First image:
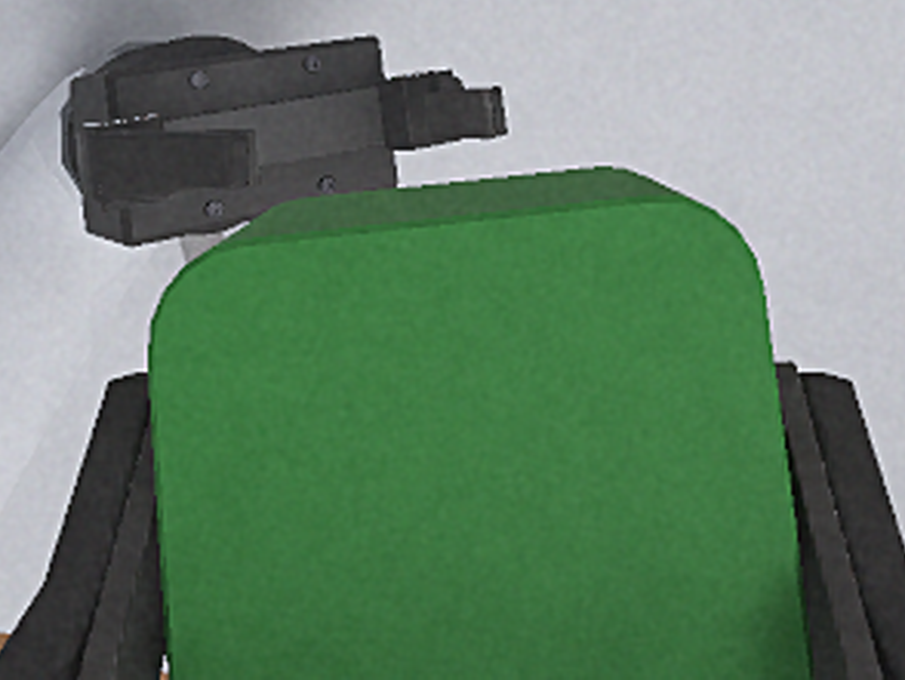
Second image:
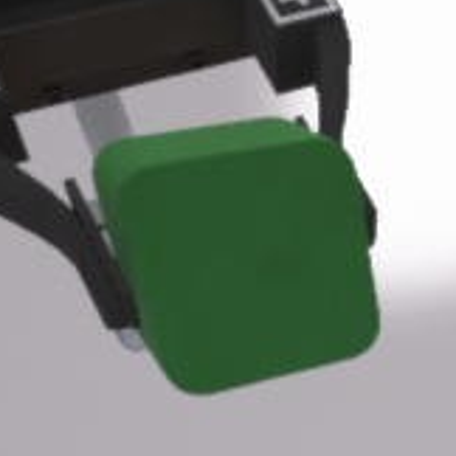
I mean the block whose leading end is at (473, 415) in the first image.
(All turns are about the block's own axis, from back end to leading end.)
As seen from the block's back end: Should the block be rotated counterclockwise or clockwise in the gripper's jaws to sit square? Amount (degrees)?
Clockwise, 6°
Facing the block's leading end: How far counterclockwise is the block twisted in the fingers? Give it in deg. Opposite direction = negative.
-6
